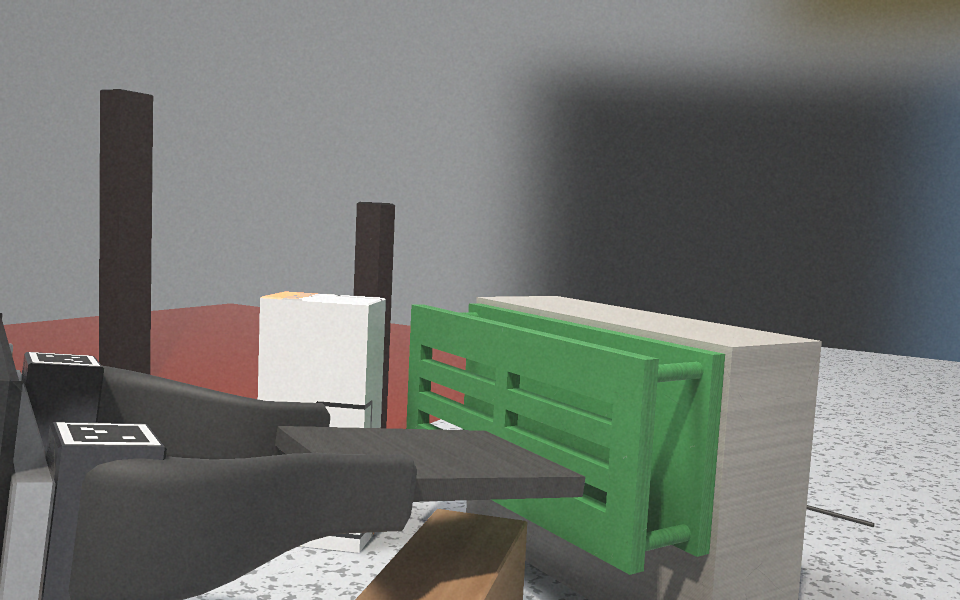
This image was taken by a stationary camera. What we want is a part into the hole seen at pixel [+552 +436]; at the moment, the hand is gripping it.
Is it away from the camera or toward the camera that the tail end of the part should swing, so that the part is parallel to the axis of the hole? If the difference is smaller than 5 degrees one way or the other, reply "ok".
ok
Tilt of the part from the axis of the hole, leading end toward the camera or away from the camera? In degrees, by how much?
0 degrees
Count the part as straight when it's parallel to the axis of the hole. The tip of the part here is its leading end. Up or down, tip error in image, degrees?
Down 7°
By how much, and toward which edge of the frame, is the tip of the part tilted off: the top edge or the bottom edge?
7° toward the bottom edge
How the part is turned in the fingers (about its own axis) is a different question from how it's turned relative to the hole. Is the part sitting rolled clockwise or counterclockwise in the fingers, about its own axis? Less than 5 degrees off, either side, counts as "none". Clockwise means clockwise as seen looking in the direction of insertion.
none
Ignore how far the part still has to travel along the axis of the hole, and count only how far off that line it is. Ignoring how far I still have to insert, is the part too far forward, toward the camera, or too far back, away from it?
It's too far forward.
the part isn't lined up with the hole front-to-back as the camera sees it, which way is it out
forward, toward the camera
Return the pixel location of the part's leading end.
(530, 460)
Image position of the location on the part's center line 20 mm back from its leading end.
(471, 460)
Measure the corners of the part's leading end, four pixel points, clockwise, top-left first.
(485, 430), (586, 476), (583, 497), (483, 447)
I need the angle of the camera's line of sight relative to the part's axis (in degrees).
54
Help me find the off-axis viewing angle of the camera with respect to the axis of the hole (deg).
52
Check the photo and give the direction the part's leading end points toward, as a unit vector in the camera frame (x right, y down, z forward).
[0.84, 0.10, 0.53]
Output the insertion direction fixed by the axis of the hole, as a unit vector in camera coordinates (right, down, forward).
[0.83, -0.01, 0.56]
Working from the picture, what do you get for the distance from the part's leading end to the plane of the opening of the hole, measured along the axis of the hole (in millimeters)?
16.0
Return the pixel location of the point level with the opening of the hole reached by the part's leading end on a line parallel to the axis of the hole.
(572, 454)
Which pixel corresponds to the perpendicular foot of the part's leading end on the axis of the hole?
(511, 442)
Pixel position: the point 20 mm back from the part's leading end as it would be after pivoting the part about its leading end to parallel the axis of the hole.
(472, 469)
